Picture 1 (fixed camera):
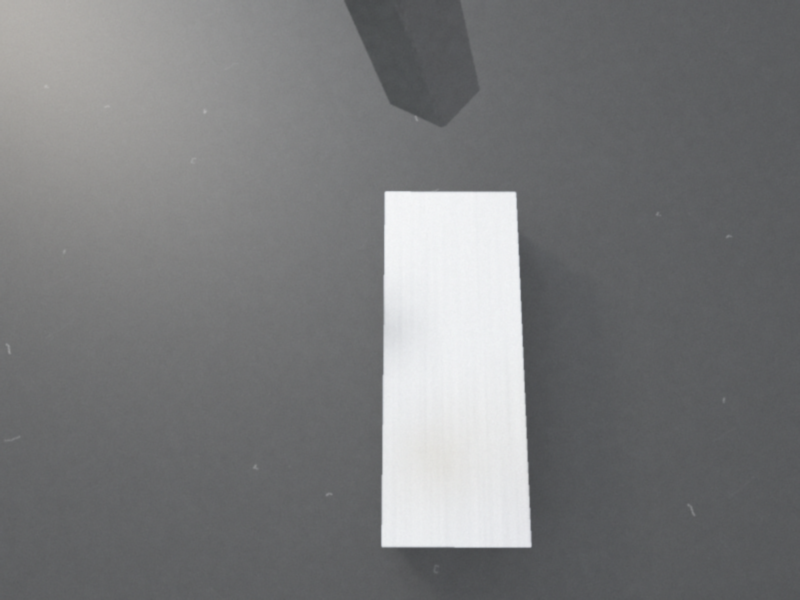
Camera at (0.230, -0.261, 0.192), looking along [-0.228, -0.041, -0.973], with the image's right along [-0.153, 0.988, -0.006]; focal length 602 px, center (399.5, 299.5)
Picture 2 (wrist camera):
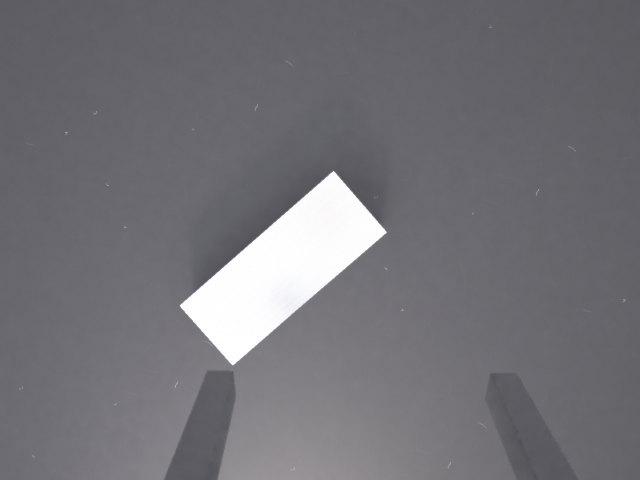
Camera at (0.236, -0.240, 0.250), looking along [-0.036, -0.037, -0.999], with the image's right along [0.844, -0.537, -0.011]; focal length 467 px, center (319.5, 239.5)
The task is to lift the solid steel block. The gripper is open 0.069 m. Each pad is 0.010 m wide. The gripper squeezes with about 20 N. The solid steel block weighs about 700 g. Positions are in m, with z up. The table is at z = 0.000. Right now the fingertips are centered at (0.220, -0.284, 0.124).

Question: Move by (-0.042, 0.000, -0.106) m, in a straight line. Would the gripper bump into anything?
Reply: No

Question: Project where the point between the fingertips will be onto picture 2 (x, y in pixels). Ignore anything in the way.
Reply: (273, 352)
